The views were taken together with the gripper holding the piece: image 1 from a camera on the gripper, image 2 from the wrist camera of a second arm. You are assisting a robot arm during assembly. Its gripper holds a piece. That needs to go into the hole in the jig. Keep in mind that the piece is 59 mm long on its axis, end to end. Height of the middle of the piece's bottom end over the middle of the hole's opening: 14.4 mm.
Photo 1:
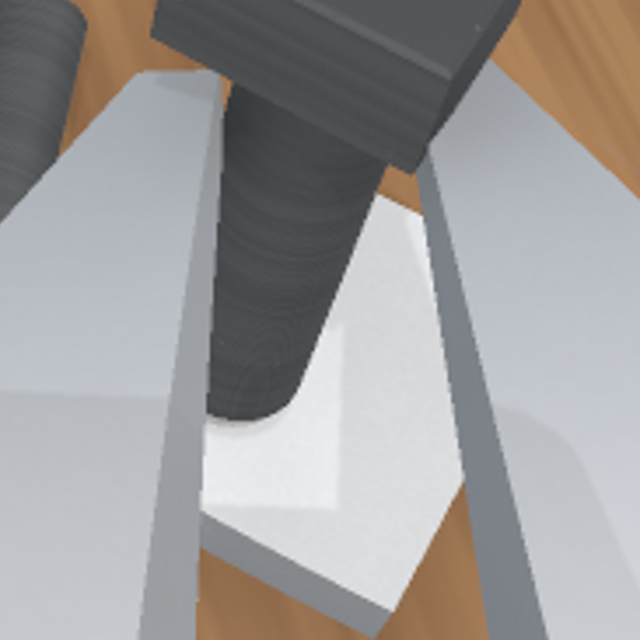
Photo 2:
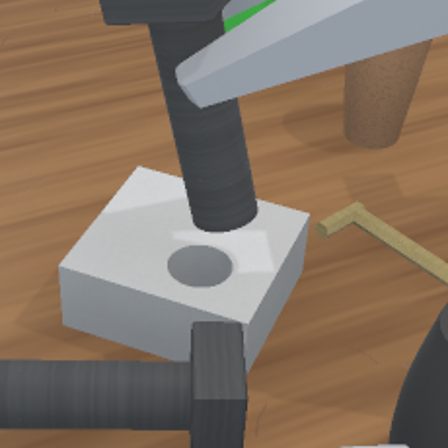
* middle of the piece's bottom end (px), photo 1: (233, 362)
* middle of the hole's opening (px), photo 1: (231, 365)
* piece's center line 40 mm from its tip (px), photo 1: (318, 100)
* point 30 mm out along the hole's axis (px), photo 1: (237, 255)
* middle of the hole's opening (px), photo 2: (200, 265)
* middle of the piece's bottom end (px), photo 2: (225, 214)
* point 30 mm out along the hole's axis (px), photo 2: (205, 155)
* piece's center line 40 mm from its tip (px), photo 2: (189, 41)
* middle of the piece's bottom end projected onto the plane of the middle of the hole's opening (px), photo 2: (221, 264)
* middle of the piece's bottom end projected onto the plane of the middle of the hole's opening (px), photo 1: (231, 406)
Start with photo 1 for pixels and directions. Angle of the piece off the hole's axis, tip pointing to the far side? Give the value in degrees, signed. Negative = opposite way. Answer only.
-13
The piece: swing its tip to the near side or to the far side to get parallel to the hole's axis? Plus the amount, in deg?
far side, 13°
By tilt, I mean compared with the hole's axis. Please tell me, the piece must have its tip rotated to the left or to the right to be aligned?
To the right.
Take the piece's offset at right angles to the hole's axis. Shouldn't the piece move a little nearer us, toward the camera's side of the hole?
No
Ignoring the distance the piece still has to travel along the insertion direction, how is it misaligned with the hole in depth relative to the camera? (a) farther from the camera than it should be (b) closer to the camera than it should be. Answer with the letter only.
b
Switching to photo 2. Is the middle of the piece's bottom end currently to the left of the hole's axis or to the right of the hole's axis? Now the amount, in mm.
right, 5.0 mm
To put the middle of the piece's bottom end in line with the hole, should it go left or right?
left
